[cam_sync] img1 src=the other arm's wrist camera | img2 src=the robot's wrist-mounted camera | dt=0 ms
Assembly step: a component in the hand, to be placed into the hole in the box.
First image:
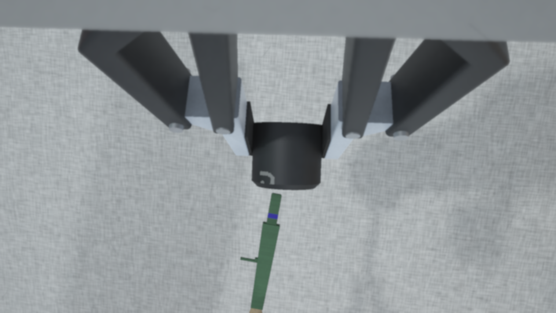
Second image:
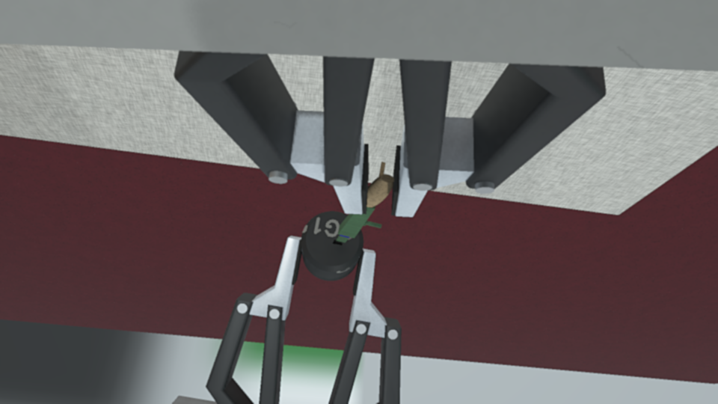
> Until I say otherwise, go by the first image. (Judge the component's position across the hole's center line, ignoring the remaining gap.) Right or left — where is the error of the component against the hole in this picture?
Left
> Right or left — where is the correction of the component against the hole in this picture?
Right
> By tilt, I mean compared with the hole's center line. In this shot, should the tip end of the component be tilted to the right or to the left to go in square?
It should be tilted to the left.
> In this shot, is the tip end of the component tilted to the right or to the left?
It's tilted to the right.
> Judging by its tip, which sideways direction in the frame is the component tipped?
Right
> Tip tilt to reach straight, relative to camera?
1.9° away from the camera.
